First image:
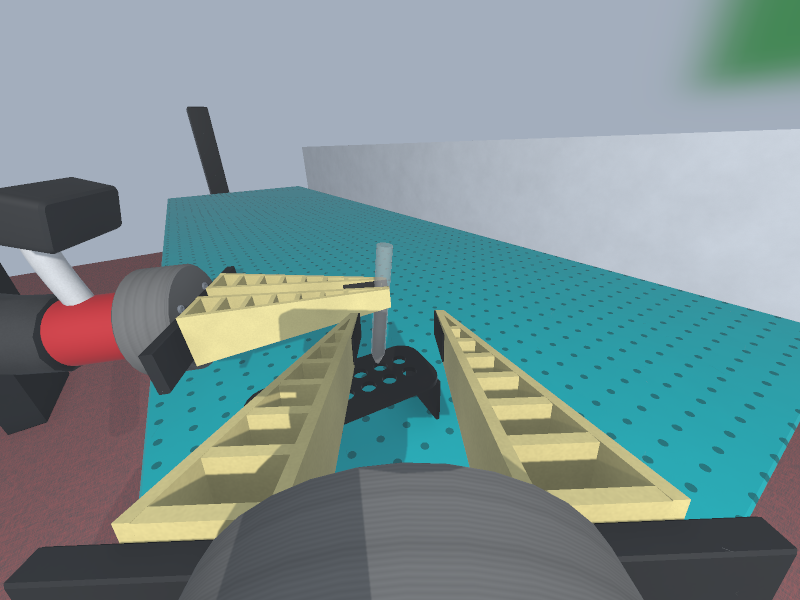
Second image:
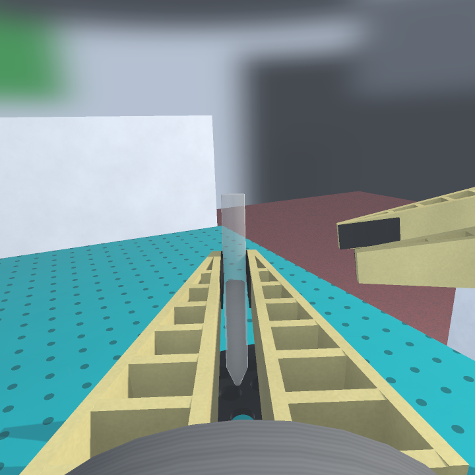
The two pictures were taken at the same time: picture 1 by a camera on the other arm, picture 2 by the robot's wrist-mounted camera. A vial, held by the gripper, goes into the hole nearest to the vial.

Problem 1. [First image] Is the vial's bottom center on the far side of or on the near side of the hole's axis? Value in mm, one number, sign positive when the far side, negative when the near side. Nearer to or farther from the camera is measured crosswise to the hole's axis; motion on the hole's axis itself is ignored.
-3.8

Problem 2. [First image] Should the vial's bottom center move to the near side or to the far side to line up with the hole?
Far side

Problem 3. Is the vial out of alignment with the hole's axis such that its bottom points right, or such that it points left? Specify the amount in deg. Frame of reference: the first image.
6.6 degrees left

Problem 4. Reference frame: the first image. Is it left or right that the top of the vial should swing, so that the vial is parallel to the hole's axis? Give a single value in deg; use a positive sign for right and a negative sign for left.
-6.6

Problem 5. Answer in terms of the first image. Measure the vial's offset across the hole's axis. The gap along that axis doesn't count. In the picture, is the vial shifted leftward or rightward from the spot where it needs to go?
It's shifted leftward.

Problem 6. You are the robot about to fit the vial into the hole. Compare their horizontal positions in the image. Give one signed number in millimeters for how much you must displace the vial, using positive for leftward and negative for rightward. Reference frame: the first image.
-2.0 mm
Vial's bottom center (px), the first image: (377, 362)
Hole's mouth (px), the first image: (380, 366)
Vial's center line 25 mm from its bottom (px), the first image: (379, 334)
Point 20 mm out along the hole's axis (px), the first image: (378, 344)
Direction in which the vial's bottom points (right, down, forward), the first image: [-0.08, 0.90, 0.43]
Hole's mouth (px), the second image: (230, 392)
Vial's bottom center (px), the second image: (237, 384)
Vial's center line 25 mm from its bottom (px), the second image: (236, 336)
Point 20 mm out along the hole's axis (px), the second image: (228, 358)
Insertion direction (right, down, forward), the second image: [0.03, 0.96, 0.28]
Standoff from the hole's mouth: 6.8 mm
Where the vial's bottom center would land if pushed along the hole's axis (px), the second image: (238, 395)
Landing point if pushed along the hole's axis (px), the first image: (377, 369)
